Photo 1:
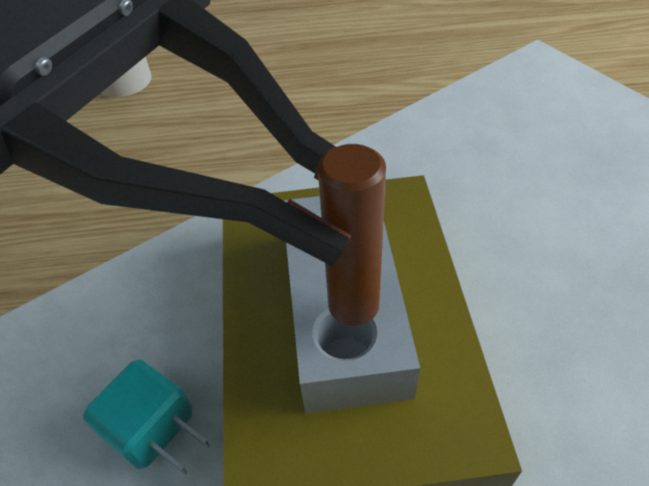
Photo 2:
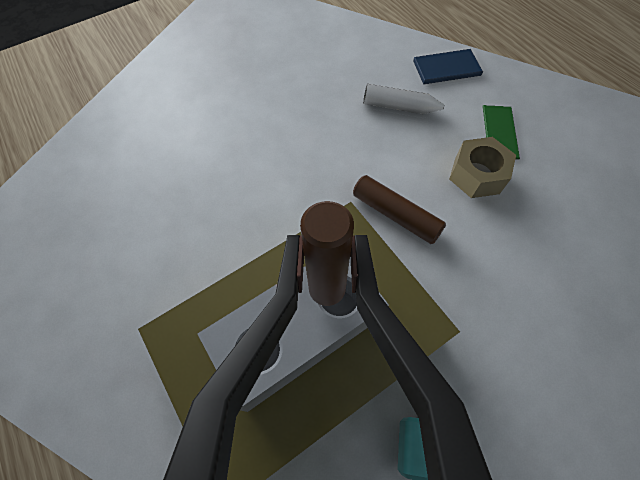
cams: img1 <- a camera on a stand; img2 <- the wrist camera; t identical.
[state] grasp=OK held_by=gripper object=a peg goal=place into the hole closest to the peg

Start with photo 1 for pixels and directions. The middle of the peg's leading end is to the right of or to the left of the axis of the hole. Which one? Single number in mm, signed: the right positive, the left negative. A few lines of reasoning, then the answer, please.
Lower end at [353, 306], hole at [344, 331]
Gap along the axis ≈ 8.6 mm
Pushed straight in, it lands at [353, 319]
Its miss has a component of 9.6 px to the right
Scale that way ≈ 2.76 px/mm
Offset = 9.6 / 2.76 = 3.5 mm
Answer: 3.5

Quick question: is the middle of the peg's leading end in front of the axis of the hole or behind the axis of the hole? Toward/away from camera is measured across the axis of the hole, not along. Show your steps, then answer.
Photo 1: lower end at [353, 306], hole at [344, 331]
Photo 2: lower end at [327, 289], hole at [339, 295]
Let g be the gap along the axis, d the offset away from photo 1's camera, and s the offset to the right in photo 1
s ≈ 3.5 mm
In photo 1 it looks 8.8 mm out along the axis: 0.51 g + 0.86 d - 0.01 s = 8.8
In photo 2 it looks 2.7 mm out along the axis: 0.31 g - 0.52 d + 0.79 s = 2.7
Solving: g = 8.5 mm, d = 5.2 mm
Answer: behind

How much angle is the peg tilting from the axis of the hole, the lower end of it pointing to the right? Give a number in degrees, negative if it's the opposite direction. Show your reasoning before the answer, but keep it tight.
Lower end at [353, 306]
50 mm back along its center line: [352, 210]
If it were straight, that would be at [352, 210]
The difference has a component of 0.0 px to the left
At about 3.5 px/mm, that's 0.0 / 3.5 = 0.0 mm
Its rear end leans asin(0.0 / 50) = 0° that way
Answer: 0
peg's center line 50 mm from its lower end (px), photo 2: [327, 245]
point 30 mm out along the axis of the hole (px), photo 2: [341, 274]
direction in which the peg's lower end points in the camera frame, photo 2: [0.02, 0.44, 0.90]
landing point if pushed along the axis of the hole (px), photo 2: [327, 294]
